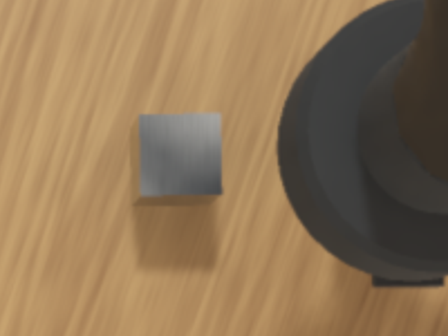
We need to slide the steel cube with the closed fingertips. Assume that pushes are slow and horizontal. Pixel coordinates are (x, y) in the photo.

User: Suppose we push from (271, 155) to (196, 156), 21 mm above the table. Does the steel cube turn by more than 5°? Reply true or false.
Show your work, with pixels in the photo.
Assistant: In the photo, it goes mostly left.
The center of mass is at (175, 160).
The push's line passes through the center of mass.
Pushing left, through the center of mass, slides it with almost no turn.
Answer: false
